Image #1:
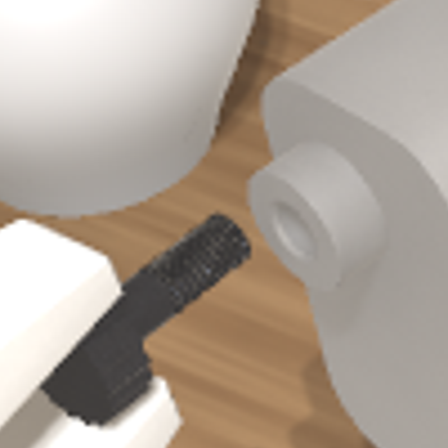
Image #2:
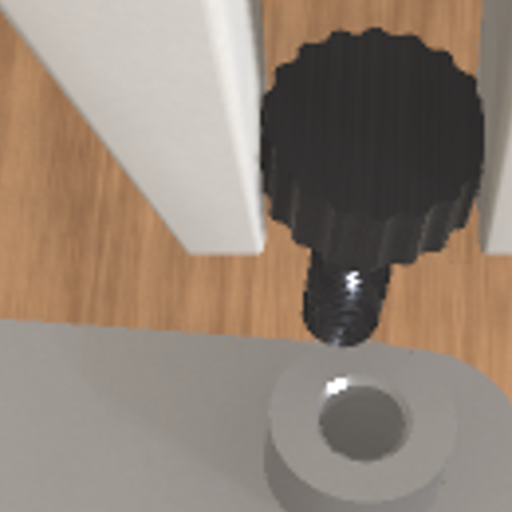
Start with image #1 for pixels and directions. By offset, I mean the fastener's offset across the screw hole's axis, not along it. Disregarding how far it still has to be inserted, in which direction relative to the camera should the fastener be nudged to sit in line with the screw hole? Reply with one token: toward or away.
toward
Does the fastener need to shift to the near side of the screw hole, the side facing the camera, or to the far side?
near
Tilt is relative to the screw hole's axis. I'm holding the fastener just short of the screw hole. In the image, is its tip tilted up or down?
Up
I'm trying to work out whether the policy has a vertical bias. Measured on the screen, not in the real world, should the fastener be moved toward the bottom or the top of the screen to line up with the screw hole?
Bottom
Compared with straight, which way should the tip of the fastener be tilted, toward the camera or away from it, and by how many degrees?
Toward the camera, 3.7°
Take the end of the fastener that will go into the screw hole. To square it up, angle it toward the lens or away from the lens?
Toward the lens
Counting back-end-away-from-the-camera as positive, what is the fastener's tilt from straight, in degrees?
-3.7 degrees
